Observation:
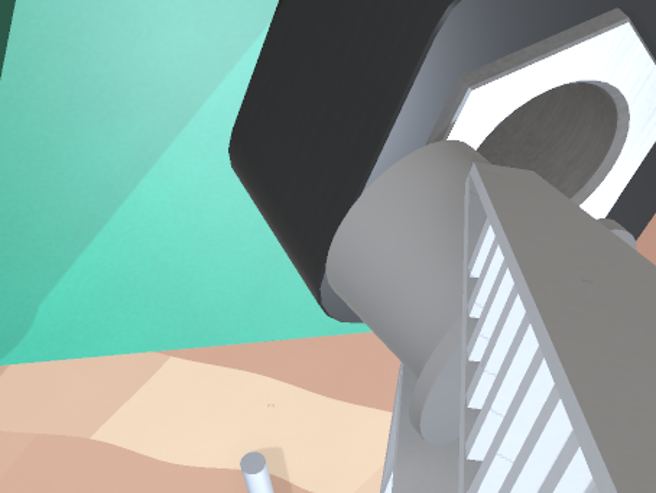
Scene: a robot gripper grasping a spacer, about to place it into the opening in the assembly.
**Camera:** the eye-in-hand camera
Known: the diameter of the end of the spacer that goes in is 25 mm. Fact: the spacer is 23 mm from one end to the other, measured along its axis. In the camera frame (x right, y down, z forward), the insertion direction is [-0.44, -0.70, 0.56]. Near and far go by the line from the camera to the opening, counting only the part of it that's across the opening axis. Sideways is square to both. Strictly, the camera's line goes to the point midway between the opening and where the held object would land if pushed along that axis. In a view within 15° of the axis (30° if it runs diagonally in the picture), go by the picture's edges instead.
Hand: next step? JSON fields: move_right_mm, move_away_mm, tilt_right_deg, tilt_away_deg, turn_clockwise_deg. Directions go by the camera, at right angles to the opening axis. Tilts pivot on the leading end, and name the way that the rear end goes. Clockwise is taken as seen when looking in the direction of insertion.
{"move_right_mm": 18.9, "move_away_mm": 23.7, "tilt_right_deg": -8, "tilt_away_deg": -9, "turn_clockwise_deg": 0}

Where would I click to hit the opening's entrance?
(543, 166)

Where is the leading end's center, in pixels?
(404, 221)

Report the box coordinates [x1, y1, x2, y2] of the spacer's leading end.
[326, 139, 478, 296]

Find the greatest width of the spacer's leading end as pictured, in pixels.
198 px

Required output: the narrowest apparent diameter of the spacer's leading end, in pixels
92 px

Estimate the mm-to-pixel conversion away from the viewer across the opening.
3.9

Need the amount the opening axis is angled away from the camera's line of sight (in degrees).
56°

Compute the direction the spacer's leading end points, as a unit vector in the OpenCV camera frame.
[-0.60, -0.66, 0.45]

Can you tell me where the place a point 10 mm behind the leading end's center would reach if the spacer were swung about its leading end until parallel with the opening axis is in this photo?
(443, 274)

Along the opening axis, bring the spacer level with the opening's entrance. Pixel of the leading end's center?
(370, 177)

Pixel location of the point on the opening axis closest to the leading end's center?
(578, 206)

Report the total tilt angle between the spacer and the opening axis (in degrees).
12°
